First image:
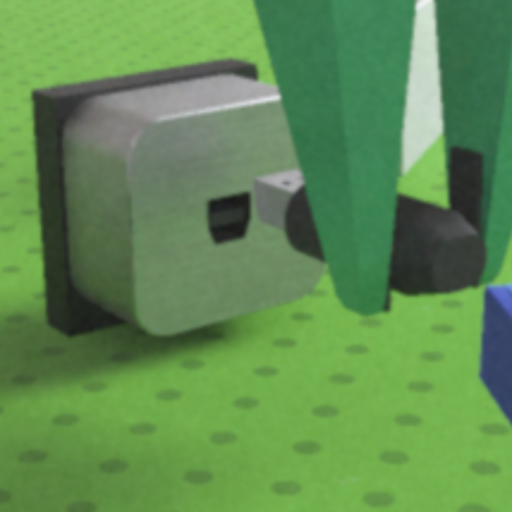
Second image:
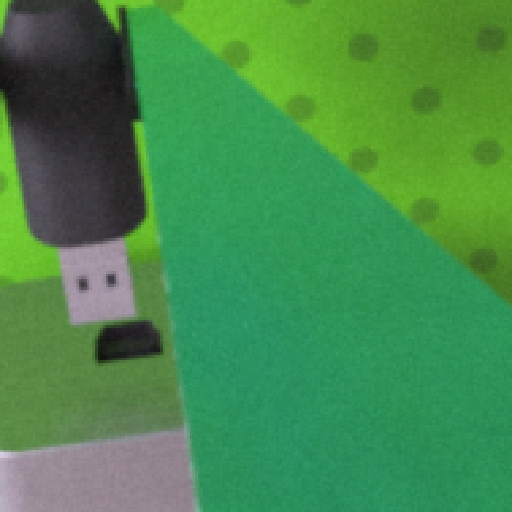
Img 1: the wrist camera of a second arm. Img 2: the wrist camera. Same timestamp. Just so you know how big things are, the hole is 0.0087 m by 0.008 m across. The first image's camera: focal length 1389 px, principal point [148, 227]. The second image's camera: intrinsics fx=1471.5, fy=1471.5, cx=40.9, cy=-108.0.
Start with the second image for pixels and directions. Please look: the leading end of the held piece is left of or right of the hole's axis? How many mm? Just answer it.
2.2 mm left
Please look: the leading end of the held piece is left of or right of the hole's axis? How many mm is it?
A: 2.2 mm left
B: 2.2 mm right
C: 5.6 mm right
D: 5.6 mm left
A
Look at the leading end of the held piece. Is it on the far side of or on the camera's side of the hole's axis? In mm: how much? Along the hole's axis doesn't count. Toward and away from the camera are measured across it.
5.6 mm to the camera's side
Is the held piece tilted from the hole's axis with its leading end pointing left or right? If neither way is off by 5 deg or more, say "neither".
neither
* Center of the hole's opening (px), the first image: [229, 218]
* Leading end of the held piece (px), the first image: [274, 196]
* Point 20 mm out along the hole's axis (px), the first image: [305, 248]
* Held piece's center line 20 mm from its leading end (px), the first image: [355, 225]
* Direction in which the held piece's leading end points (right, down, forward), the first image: [-0.52, -0.24, 0.82]
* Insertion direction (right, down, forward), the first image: [-0.53, -0.23, 0.81]
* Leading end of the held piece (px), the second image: [103, 304]
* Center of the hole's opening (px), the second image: [127, 340]
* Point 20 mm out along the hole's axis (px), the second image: [102, 207]
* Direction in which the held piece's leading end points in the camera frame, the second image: [0.16, 0.94, 0.31]
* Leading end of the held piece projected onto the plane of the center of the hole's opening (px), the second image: [115, 369]
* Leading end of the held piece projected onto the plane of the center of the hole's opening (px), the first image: [238, 183]
